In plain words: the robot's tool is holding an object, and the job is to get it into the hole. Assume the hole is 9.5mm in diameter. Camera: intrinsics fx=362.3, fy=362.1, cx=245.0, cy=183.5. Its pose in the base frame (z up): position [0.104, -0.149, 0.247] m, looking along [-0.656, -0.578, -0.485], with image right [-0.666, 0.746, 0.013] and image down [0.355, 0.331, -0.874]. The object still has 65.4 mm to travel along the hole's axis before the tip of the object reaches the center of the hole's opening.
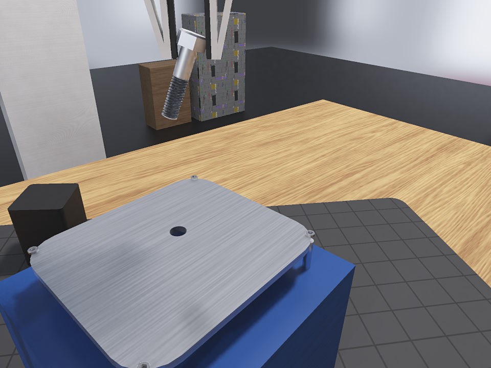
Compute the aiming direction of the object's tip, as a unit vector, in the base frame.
[0.30, -0.19, -0.94]

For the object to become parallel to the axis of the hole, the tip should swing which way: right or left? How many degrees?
21° right

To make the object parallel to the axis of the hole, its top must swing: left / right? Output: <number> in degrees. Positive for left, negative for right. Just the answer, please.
21

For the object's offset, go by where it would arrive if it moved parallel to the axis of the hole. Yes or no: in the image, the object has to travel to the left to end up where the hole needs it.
Yes

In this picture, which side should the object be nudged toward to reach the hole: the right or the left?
It should be nudged toward the left.

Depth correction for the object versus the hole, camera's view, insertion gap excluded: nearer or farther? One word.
nearer

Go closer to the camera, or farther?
Closer.

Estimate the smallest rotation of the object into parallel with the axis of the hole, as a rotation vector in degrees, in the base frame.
[11, 17, 0]

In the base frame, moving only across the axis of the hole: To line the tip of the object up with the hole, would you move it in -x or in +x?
+x

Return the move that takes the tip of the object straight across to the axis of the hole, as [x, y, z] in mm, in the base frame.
[3.5, 3.2, 0.0]

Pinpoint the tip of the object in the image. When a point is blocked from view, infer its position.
(169, 116)

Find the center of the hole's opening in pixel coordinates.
(178, 231)

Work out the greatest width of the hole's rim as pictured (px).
17

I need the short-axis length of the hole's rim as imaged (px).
10

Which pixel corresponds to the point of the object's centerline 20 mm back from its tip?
(181, 76)

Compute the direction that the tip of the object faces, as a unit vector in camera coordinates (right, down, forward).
[-0.35, 0.86, 0.37]

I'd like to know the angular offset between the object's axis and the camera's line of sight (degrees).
74

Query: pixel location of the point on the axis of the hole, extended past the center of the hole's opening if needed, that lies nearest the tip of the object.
(167, 119)

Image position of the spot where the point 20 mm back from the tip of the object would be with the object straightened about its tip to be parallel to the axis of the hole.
(165, 74)

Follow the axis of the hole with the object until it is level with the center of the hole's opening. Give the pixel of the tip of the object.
(179, 226)
